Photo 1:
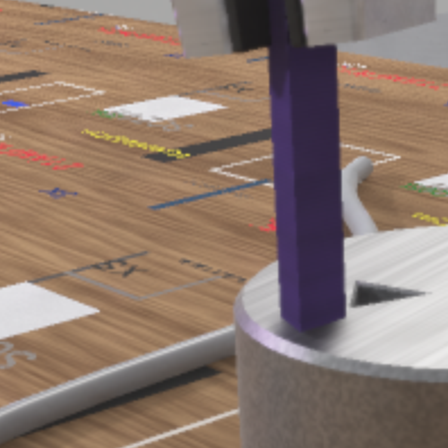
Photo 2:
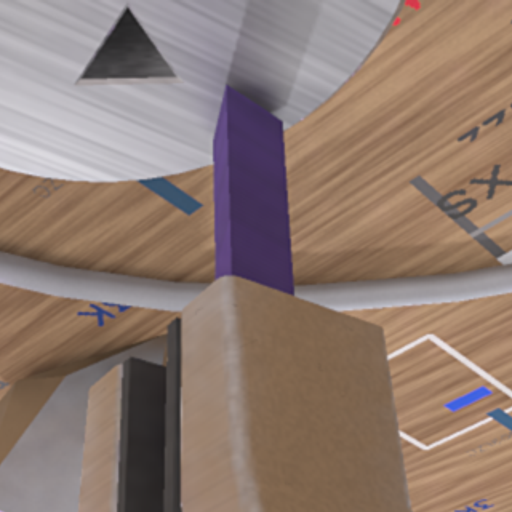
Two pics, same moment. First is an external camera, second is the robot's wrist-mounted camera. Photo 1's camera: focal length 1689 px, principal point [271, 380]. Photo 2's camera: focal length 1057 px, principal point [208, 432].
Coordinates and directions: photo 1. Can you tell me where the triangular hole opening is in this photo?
[378, 293]
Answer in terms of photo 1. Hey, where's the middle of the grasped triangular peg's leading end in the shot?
[309, 322]
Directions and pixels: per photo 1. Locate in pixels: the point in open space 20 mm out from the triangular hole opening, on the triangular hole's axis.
[375, 155]
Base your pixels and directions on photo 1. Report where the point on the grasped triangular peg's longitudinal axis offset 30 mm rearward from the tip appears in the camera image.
[299, 99]
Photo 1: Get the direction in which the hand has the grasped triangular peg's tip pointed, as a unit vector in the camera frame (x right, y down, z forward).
[0.05, 0.96, 0.28]
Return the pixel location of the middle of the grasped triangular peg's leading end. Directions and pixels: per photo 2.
[240, 116]
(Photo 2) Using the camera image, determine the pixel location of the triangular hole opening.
[128, 58]
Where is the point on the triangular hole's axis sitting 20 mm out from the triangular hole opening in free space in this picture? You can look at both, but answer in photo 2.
[138, 187]
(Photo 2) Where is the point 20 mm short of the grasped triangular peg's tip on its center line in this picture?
[245, 242]
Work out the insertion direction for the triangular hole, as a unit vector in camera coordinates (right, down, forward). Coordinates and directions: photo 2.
[-0.09, -0.86, 0.51]
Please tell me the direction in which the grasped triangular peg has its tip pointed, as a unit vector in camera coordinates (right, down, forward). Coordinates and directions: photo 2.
[-0.01, -0.86, 0.50]
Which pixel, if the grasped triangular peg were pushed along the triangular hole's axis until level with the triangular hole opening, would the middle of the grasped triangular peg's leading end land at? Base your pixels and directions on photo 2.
[240, 113]
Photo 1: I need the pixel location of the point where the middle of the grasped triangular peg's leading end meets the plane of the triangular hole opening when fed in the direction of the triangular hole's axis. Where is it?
[309, 325]
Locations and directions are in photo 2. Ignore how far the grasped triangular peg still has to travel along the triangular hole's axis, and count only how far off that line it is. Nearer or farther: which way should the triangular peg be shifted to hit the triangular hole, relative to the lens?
Nearer
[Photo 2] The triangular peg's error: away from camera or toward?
Away from the camera.
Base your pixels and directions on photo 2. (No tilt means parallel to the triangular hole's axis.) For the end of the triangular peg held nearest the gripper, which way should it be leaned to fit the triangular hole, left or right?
right
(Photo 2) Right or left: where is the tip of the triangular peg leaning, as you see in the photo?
right
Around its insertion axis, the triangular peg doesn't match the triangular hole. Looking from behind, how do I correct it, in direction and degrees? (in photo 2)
Clockwise by 23°
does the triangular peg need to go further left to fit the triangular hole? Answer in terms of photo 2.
yes
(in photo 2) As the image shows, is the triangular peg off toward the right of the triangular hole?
Yes
